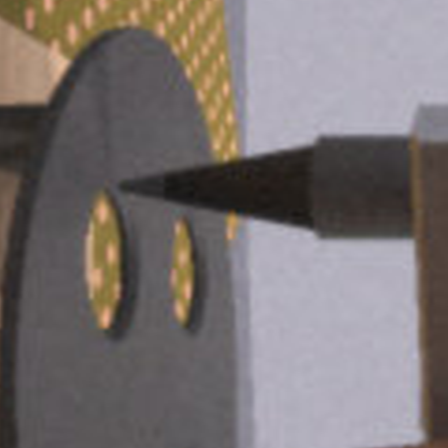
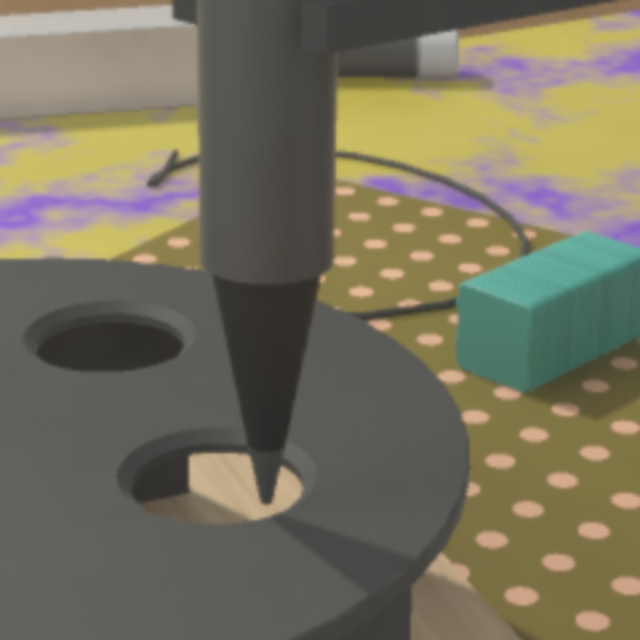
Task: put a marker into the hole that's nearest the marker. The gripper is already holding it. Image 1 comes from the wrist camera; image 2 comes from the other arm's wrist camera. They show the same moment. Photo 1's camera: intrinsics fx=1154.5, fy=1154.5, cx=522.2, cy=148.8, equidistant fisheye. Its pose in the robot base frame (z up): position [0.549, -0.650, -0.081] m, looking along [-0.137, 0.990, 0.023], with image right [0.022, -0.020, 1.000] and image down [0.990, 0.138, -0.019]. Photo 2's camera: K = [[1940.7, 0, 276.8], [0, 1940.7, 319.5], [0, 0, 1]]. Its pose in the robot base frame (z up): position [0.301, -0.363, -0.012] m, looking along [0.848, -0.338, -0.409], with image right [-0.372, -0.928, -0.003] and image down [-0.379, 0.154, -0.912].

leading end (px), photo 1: [119, 186]
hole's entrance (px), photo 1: [115, 261]
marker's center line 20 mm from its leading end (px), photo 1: [225, 187]
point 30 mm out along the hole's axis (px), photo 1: [275, 261]
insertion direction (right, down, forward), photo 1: [-1.00, 0.02, -0.02]
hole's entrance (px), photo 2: [216, 473]
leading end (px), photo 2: [266, 501]
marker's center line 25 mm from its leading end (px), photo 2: [266, 340]
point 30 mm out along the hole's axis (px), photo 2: [213, 287]
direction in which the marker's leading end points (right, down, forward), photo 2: [0.00, 0.92, 0.39]
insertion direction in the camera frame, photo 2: [0.00, 0.91, 0.41]
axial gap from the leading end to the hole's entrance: 2 mm
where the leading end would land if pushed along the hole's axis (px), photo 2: [266, 512]
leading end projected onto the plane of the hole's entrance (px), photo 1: [111, 186]
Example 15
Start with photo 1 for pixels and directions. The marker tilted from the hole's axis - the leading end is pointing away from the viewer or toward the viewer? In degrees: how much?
1° away
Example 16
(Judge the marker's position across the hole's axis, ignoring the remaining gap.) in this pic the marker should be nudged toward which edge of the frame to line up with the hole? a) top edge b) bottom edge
b
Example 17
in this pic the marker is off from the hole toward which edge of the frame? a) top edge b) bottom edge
a
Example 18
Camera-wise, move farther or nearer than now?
Farther
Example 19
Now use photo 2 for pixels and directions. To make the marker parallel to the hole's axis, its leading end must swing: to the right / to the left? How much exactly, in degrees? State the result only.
0°
